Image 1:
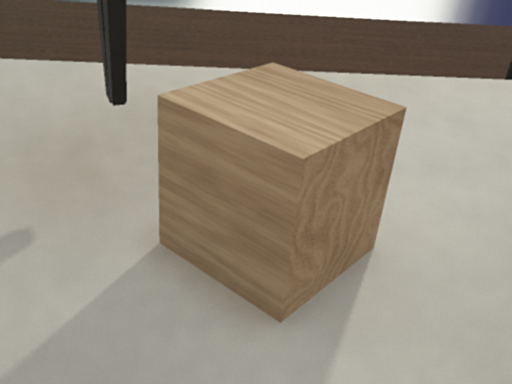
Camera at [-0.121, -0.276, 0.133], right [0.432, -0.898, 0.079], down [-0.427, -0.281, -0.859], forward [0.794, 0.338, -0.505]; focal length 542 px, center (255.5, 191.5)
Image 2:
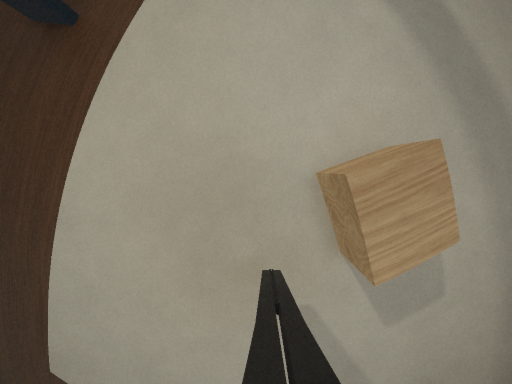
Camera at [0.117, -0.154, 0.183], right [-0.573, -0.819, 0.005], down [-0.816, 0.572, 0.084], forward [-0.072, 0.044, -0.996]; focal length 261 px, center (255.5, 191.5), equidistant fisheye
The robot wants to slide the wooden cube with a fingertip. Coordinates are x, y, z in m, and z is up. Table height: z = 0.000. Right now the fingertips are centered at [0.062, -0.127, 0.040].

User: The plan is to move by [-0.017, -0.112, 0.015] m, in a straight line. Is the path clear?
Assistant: No

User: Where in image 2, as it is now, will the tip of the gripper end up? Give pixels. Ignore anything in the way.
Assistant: [439, 190]

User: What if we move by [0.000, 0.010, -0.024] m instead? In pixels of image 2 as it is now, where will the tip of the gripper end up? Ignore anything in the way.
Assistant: [256, 268]

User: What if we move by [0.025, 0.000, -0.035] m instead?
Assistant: [247, 227]
